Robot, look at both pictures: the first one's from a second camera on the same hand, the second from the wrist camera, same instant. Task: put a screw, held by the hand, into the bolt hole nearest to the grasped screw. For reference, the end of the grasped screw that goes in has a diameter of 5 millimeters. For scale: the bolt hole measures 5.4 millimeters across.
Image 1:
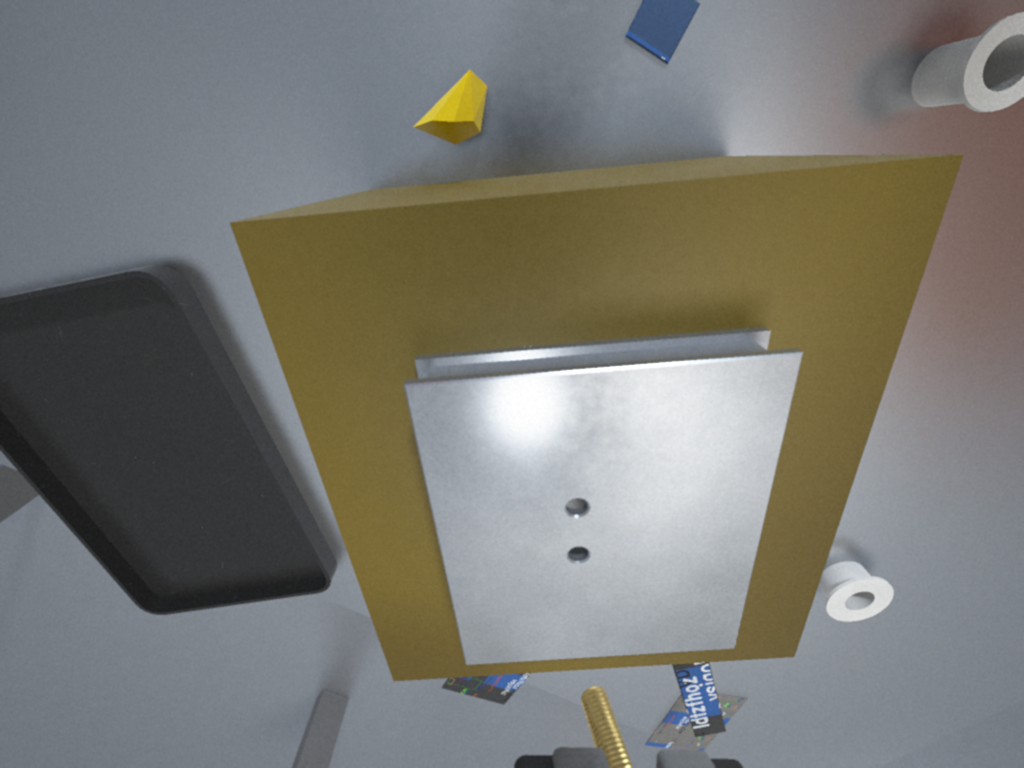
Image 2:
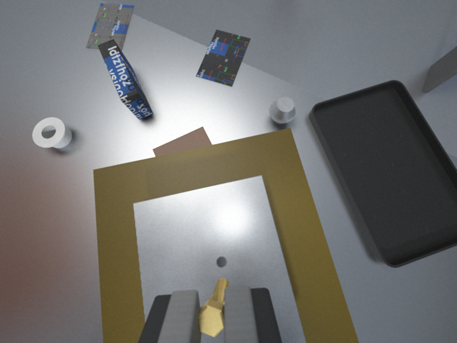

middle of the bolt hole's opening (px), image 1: (578, 555)
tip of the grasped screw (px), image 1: (593, 695)
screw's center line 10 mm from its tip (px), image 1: (612, 753)
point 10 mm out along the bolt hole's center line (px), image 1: (584, 589)
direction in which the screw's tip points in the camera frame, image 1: [-0.15, -0.31, 0.94]
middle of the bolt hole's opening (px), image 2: (221, 262)
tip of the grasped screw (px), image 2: (223, 283)
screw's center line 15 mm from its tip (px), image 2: (215, 307)
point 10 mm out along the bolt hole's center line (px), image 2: (220, 266)
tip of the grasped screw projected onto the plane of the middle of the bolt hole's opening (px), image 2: (225, 264)
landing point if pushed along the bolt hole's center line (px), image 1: (570, 551)
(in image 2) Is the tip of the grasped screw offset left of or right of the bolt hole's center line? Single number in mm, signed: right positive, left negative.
2.4
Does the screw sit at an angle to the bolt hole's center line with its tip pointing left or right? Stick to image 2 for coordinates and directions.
right
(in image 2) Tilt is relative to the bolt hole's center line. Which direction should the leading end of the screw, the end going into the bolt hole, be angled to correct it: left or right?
left
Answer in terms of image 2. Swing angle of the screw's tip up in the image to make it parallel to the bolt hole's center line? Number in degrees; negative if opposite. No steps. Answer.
-10
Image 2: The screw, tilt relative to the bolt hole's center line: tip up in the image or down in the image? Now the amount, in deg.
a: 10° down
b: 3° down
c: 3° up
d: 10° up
d
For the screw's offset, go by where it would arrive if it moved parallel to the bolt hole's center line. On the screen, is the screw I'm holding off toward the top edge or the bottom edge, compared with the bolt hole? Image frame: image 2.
bottom
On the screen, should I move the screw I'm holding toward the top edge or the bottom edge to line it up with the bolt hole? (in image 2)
top
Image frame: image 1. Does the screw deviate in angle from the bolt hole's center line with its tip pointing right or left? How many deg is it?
10° left
